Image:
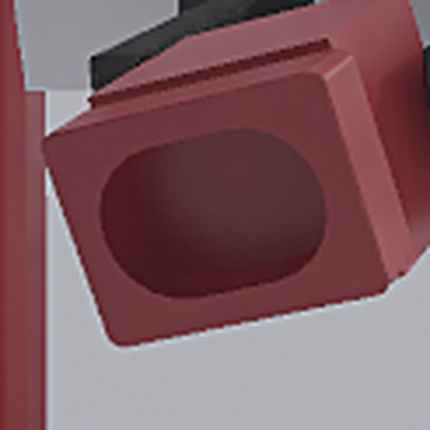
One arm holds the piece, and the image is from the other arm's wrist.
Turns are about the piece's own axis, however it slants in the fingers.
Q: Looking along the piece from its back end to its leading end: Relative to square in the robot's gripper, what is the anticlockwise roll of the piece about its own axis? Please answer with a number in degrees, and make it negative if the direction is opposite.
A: -12
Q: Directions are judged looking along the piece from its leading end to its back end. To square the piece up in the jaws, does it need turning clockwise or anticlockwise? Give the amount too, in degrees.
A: Clockwise, 12°
